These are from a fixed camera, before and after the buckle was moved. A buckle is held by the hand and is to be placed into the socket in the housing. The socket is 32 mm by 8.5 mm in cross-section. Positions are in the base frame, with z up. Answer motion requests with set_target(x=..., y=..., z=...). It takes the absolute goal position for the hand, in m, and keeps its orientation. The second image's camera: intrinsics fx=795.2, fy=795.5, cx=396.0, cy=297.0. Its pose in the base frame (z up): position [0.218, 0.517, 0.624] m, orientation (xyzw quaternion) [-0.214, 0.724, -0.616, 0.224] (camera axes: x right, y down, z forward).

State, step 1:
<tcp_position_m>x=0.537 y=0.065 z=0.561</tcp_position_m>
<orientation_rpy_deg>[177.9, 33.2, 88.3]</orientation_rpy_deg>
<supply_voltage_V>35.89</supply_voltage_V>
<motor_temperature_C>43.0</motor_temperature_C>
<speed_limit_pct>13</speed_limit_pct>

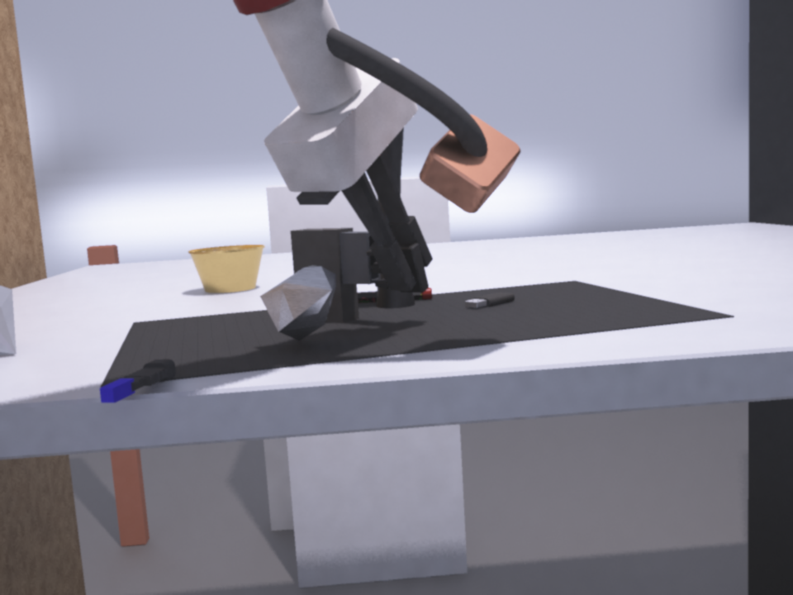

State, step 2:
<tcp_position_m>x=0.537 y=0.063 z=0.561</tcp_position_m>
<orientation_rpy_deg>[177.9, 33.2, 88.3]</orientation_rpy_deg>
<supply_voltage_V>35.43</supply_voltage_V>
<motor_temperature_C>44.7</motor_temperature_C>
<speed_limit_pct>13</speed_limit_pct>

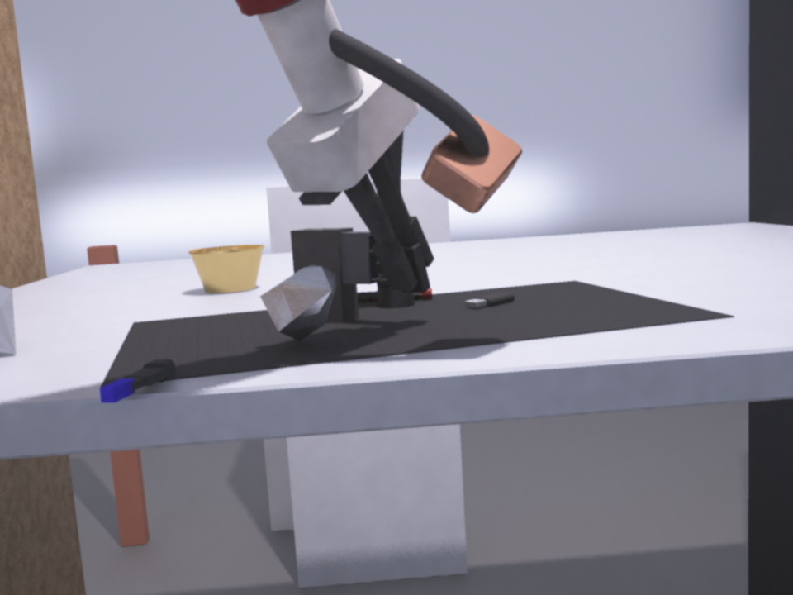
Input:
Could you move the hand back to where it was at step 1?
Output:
set_target(x=0.537, y=0.065, z=0.561)
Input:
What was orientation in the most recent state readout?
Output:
[177.9, 33.2, 88.3]
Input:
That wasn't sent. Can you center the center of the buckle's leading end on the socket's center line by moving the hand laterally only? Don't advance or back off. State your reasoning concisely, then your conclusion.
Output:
Now at x=0.537 y=0.063 z=0.561
Move by x=0.000 y=0.000 z=0.007
x: 0.537 + 0.000 = 0.537
y: 0.063 + 0.000 = 0.063
z: 0.561 + 0.007 = 0.568
So: set_target(x=0.537, y=0.063, z=0.568)
